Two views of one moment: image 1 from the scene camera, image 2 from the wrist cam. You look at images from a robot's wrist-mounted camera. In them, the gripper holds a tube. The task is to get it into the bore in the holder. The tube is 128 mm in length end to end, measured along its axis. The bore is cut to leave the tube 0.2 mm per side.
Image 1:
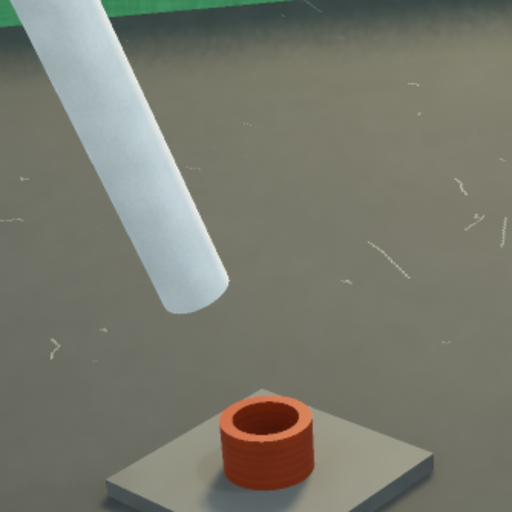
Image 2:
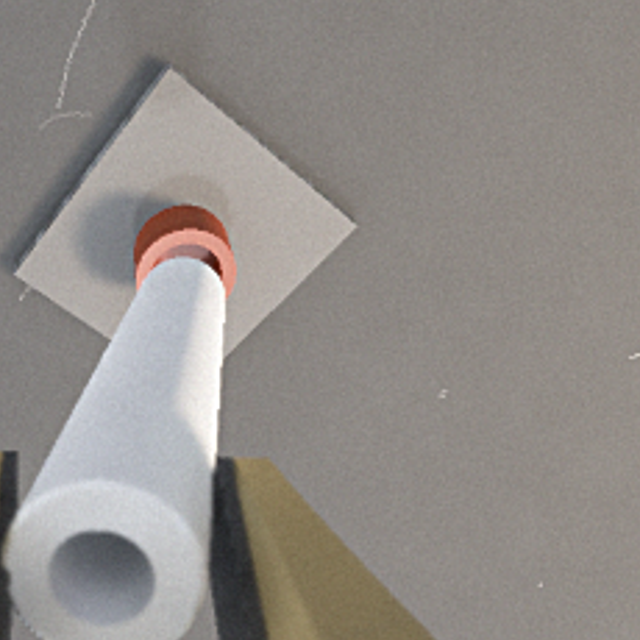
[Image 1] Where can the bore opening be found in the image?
[265, 418]
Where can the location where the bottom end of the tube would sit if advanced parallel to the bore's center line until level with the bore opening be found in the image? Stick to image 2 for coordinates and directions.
[167, 222]
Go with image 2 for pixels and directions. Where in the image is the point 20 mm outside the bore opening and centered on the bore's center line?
[192, 314]
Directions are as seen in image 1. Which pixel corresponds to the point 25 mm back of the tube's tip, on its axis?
[158, 214]
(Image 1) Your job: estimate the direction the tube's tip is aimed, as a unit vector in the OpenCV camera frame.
[0.38, 0.70, 0.61]
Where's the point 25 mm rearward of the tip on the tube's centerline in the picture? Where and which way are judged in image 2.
[173, 326]
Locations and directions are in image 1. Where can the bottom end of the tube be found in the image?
[196, 291]
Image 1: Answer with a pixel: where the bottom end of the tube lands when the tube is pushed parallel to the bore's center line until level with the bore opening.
[209, 429]
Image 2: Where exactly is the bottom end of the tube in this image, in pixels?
[181, 301]
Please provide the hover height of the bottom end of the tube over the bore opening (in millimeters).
42.3
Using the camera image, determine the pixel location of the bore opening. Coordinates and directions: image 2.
[185, 277]
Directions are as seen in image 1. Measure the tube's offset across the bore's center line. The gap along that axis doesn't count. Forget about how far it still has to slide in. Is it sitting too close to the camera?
Yes
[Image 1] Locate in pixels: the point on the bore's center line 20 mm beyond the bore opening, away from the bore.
[260, 355]
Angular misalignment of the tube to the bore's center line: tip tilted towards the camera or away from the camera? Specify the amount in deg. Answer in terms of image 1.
6.8° away
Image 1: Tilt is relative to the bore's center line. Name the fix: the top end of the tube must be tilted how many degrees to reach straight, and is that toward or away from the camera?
6.8 degrees away from the camera
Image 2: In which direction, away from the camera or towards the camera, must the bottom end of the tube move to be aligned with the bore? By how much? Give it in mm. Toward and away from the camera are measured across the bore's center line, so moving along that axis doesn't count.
16.3 mm away
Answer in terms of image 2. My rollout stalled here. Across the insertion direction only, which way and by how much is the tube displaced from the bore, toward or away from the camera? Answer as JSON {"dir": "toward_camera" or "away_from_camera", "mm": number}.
{"dir": "toward_camera", "mm": 16.3}
